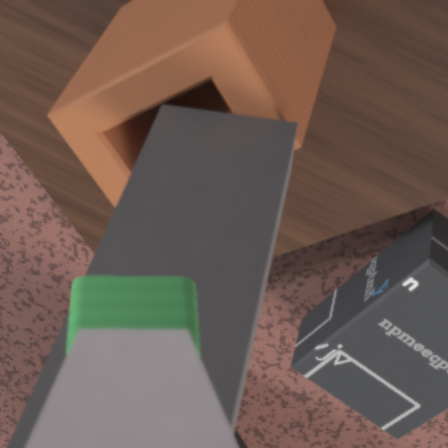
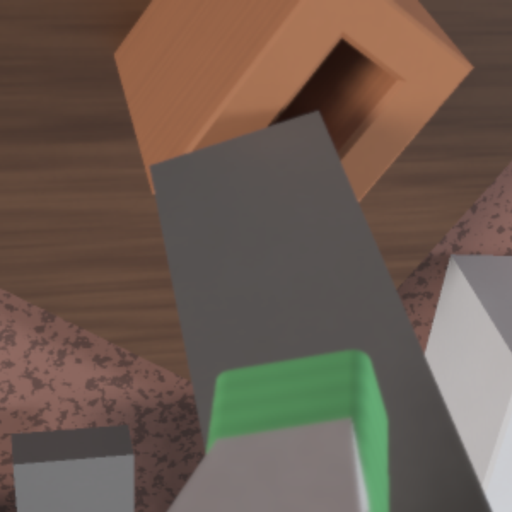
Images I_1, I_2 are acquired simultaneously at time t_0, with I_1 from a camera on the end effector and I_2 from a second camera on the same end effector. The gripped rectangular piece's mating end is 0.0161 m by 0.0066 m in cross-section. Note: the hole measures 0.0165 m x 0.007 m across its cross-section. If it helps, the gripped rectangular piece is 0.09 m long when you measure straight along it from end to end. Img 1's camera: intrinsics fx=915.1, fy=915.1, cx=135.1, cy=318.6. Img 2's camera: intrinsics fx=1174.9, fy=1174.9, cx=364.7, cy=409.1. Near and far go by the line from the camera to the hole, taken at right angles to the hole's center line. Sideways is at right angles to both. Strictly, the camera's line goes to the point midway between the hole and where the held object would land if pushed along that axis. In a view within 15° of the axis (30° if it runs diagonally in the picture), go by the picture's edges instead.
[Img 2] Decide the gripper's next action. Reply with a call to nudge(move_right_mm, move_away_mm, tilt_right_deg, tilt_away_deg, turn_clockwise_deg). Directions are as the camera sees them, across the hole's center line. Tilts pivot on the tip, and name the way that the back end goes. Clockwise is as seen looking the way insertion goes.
nudge(7.3, 0.0, 3, -1, -35)
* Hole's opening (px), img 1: (169, 132)
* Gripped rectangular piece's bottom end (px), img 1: (226, 138)
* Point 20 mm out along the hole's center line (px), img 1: (121, 229)
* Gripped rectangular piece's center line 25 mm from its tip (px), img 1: (185, 265)
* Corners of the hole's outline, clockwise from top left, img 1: (100, 134), (210, 81), (241, 129), (131, 177)
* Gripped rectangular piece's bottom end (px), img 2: (244, 168)
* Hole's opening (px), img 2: (314, 131)
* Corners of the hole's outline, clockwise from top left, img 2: (343, 39), (399, 82), (288, 216), (231, 180)
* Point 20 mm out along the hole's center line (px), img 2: (373, 242)
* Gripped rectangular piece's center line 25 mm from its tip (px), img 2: (295, 331)
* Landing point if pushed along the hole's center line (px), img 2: (243, 165)
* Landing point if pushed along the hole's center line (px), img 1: (228, 135)
